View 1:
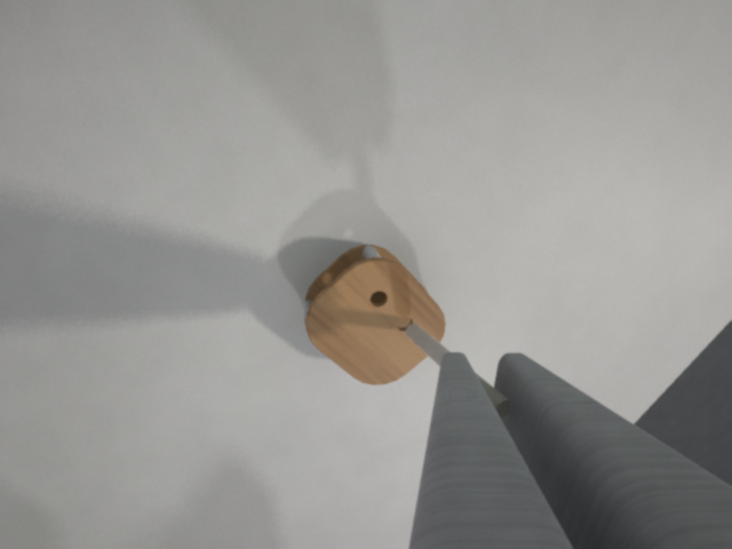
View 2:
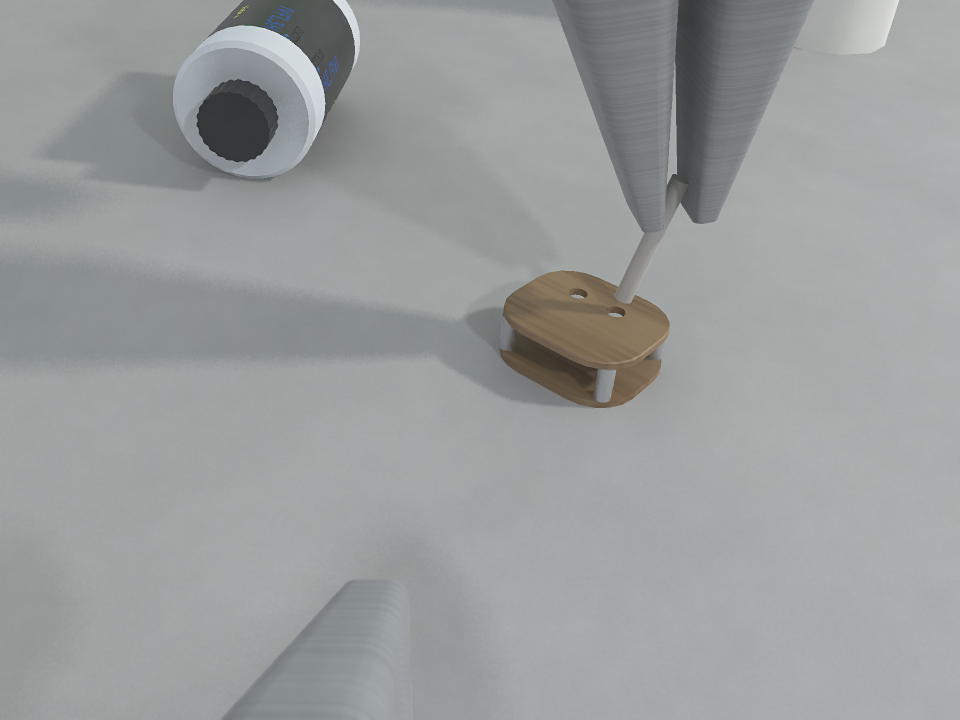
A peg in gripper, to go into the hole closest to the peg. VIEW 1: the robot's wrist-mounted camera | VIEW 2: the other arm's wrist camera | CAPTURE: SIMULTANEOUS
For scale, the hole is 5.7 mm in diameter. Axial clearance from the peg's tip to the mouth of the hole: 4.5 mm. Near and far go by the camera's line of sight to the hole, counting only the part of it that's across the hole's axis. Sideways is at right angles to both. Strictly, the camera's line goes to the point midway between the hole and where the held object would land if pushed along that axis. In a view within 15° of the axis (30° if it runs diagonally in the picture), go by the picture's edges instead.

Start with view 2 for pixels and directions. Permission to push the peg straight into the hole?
No. Swing the peg's back end 13.4° to the left and 5.9° nearer to the camera, pivoting on its tip. Move the peg 1.2 mm to the left and 0.5 mm nearer to the camera. Then guide it straight in.

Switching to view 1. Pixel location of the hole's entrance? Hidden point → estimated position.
(404, 323)

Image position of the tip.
(412, 330)

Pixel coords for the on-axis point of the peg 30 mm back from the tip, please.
(475, 385)

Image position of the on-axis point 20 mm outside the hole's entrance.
(424, 359)

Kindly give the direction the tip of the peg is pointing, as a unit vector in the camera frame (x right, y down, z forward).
[-0.42, -0.33, 0.84]

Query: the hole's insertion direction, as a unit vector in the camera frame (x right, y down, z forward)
[-0.18, -0.37, 0.91]

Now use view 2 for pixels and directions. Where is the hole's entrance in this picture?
(616, 311)

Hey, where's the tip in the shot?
(622, 298)

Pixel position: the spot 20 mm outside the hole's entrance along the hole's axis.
(627, 252)

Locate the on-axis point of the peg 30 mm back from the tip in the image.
(666, 208)

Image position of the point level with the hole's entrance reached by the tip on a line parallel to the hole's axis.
(620, 311)

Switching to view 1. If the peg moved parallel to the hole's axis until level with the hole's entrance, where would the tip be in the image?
(408, 323)
